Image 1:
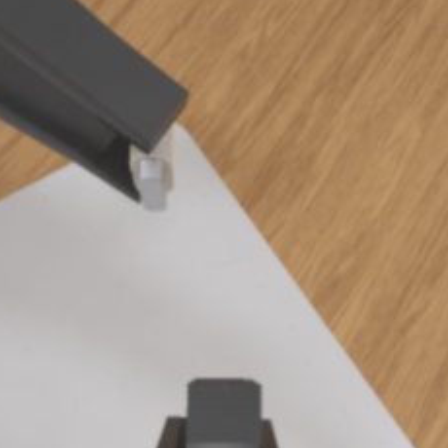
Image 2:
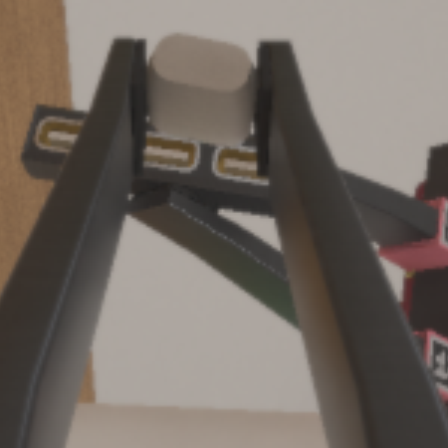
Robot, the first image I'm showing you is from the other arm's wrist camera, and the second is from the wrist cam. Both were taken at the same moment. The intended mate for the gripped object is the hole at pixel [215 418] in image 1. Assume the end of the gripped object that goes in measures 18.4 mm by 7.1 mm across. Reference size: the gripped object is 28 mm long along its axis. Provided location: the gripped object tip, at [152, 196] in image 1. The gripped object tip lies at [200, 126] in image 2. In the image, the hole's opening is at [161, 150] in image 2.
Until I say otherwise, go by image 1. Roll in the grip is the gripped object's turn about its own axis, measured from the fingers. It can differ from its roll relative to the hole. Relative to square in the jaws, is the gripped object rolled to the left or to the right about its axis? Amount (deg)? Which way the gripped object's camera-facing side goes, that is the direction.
Left, 12°

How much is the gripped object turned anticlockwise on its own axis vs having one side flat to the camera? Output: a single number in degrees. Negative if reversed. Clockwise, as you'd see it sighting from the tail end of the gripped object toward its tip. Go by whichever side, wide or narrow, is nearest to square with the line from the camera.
-6

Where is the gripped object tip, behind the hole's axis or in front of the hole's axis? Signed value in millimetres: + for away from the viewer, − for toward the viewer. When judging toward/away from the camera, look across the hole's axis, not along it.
-17.2
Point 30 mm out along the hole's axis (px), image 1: [216, 323]
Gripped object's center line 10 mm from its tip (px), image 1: [153, 164]
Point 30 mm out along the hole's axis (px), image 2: [151, 101]
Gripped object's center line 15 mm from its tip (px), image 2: [201, 94]
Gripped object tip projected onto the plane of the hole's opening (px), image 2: [211, 228]
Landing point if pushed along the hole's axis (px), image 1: [146, 402]

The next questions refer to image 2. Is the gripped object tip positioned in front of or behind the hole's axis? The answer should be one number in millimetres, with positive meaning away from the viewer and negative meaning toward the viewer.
-24.2
